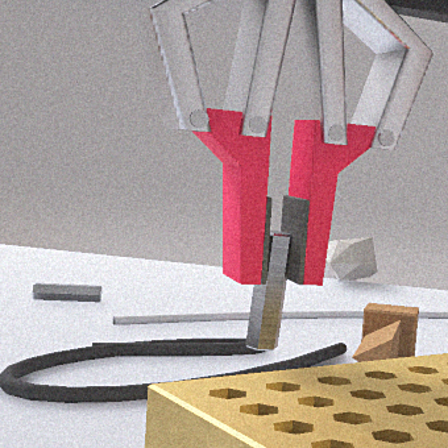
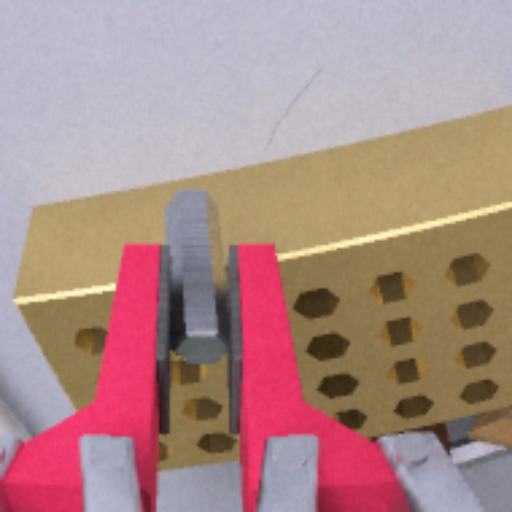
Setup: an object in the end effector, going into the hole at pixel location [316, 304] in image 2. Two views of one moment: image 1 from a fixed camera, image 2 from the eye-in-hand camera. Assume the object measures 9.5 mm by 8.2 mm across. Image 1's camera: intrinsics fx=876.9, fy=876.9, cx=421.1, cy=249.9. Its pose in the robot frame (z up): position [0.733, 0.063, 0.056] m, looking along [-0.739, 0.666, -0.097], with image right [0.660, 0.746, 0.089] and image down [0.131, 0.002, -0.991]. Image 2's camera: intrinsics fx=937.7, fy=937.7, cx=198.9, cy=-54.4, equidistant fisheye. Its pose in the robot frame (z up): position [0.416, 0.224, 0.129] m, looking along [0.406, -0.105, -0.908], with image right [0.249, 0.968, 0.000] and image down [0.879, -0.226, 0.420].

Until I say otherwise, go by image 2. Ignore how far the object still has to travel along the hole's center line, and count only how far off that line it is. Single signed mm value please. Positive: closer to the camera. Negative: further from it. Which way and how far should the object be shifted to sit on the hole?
-30

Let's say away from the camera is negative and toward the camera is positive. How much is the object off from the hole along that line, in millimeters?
+30 mm

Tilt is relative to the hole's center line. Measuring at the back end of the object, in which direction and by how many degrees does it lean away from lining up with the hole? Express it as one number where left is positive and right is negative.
-2.9°

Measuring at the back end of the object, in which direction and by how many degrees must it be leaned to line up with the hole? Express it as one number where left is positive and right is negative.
+2.9°

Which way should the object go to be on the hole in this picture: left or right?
right

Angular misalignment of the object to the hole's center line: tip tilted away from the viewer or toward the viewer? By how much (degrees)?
2.4 deg toward

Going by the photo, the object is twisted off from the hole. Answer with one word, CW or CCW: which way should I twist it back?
CCW

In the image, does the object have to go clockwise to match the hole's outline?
No.
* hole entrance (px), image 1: [380, 375]
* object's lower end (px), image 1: [261, 347]
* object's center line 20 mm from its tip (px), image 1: [271, 278]
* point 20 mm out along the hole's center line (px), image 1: [386, 301]
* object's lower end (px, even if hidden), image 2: [191, 205]
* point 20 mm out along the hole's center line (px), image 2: [326, 380]
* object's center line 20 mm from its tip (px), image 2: [197, 287]
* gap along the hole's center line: 2 mm
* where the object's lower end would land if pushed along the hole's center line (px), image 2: [191, 199]
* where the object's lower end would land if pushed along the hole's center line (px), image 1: [261, 352]

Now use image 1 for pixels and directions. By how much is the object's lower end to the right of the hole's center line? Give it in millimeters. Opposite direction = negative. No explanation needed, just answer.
-33

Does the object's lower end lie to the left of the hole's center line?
yes
